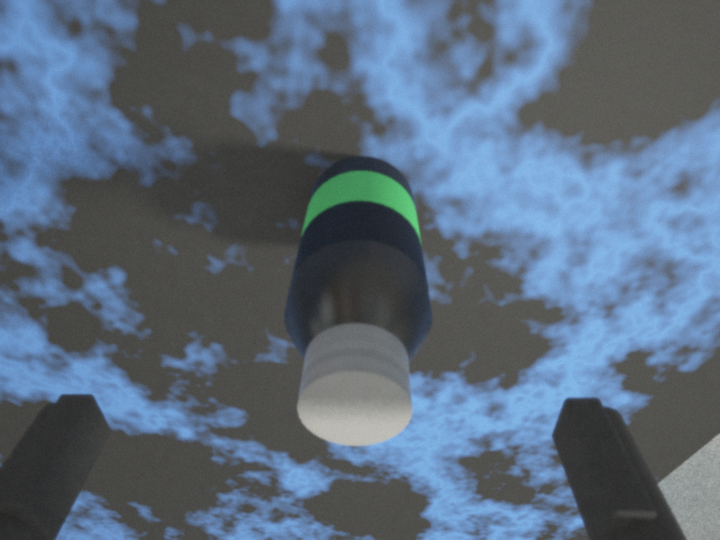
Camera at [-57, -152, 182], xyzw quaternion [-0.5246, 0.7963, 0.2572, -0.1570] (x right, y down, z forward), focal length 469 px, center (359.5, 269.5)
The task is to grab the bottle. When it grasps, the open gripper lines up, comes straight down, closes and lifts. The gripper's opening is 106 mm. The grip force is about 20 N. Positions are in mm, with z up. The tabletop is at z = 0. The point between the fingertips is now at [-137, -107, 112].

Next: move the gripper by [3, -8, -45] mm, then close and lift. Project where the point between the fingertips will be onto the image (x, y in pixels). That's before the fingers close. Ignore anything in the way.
[356, 281]

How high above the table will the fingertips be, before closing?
68 mm

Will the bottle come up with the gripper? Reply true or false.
true

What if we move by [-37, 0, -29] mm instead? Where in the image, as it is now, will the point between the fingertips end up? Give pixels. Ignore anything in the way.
[384, 409]

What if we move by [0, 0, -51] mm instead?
[339, 283]

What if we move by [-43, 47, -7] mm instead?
[256, 513]

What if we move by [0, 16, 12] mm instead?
[260, 475]

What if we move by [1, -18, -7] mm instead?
[397, 370]

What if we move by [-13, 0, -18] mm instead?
[353, 389]

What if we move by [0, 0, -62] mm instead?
[341, 265]

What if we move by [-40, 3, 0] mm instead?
[380, 503]
